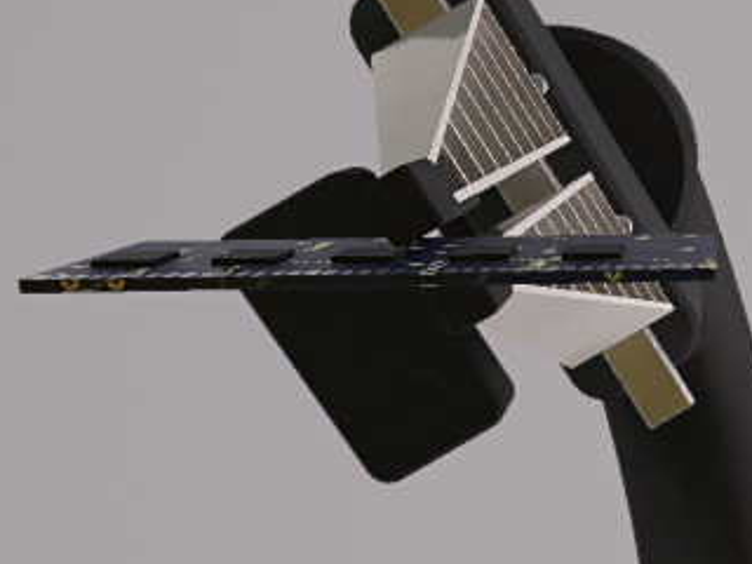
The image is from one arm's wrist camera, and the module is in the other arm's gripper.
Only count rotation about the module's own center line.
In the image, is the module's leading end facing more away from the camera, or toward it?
toward

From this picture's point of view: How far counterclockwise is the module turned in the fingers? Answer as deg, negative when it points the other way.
-29
